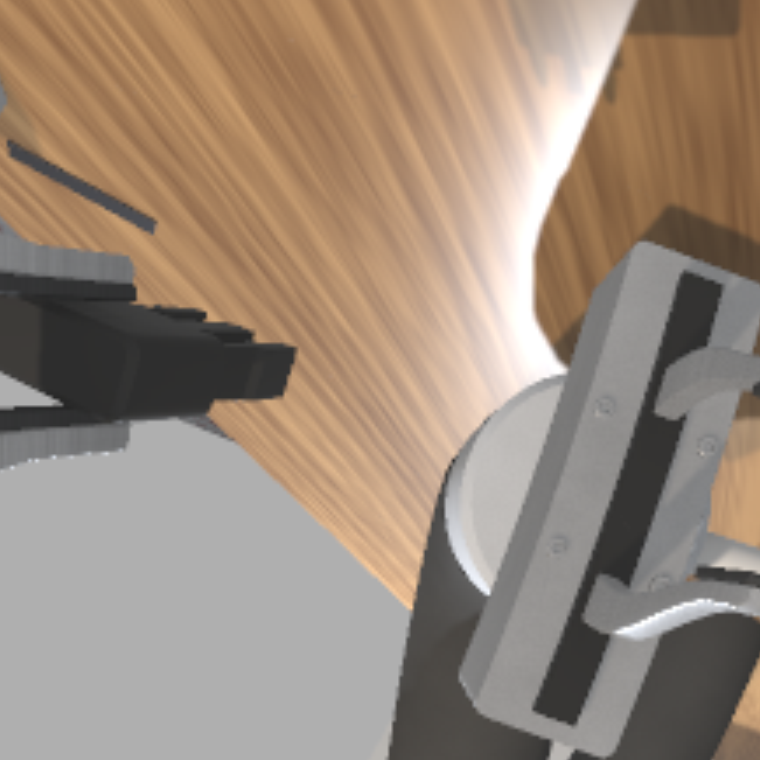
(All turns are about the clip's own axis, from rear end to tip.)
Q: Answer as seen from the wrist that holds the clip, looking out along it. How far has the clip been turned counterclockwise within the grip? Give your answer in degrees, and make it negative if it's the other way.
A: -17.7

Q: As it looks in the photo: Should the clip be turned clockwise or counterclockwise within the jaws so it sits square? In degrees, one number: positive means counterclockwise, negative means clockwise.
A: 17.7
